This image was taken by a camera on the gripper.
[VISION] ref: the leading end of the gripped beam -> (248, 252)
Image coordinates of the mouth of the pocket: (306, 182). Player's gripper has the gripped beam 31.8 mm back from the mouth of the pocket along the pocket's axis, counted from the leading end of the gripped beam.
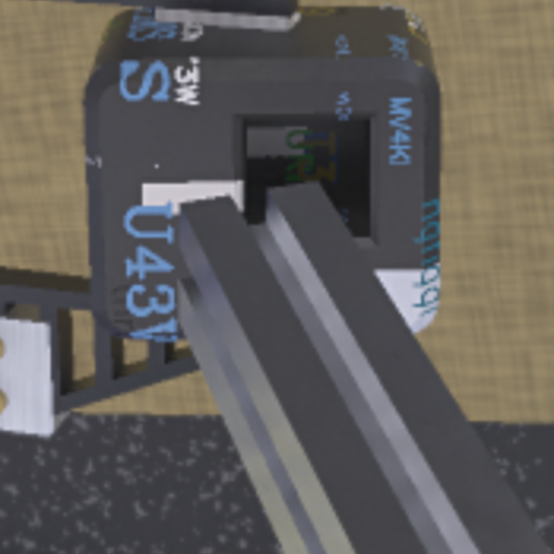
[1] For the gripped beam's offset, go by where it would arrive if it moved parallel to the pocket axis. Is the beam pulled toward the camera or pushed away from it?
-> pulled
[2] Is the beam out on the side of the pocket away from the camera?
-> No
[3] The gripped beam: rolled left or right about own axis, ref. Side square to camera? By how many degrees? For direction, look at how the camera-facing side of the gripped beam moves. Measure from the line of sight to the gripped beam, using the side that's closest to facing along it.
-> 23.8° right
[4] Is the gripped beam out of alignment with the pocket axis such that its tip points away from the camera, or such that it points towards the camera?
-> towards
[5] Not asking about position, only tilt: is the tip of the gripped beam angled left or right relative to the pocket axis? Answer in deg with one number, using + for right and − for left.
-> -18.4
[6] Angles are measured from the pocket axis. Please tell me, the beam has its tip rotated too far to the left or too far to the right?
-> Too far to the left.
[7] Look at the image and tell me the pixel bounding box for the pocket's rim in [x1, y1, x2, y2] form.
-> [241, 120, 370, 242]
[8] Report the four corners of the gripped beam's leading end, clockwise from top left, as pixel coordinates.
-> (179, 202), (317, 181), (313, 299), (179, 322)
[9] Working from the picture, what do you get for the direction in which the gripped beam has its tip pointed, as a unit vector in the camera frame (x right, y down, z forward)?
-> [-0.33, -0.43, 0.84]
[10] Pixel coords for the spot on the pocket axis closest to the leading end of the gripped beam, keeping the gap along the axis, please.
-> (307, 289)
